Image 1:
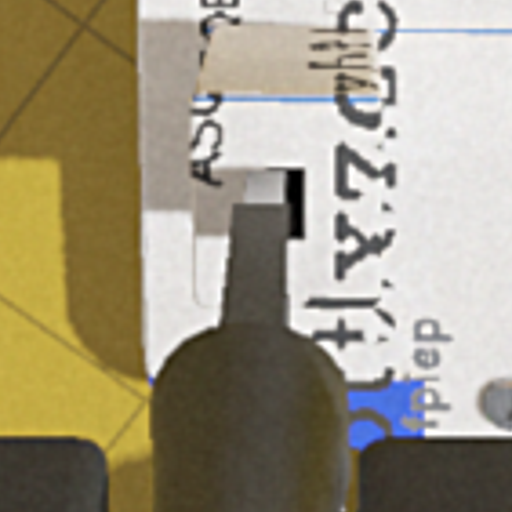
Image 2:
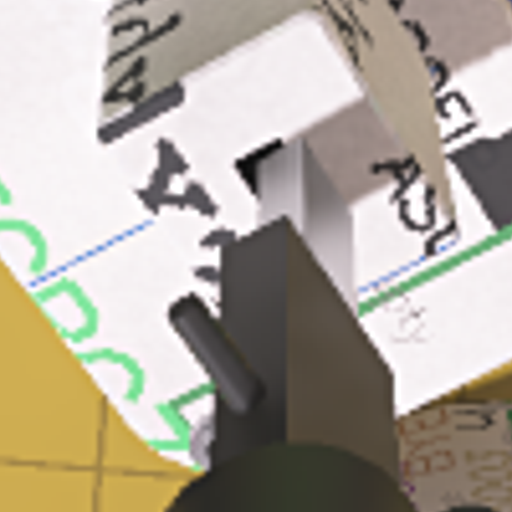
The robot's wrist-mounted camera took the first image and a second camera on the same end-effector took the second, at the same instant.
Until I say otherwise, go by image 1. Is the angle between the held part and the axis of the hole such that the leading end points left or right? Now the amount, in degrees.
left, 1°
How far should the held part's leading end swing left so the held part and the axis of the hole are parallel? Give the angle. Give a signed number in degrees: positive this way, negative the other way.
-1
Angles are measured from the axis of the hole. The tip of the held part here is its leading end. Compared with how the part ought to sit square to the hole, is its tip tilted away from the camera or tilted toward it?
Toward it
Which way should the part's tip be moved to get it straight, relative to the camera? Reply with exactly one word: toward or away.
away
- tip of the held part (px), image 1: (266, 205)
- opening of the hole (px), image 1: (286, 204)
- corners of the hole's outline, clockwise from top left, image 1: (265, 167), (306, 167), (306, 241), (265, 240)
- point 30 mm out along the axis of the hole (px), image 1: (270, 365)
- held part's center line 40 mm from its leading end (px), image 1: (248, 462)
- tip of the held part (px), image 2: (306, 186)
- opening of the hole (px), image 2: (281, 189)
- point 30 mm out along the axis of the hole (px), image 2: (300, 491)
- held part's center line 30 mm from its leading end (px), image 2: (311, 482)
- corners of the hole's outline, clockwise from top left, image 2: (230, 162), (278, 136), (331, 215), (283, 240)
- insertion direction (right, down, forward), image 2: [-0.08, -0.41, 0.91]
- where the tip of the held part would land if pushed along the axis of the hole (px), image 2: (305, 179)
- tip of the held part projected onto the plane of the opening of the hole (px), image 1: (266, 201)
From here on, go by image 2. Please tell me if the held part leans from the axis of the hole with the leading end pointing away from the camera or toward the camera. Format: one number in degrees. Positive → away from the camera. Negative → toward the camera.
+1
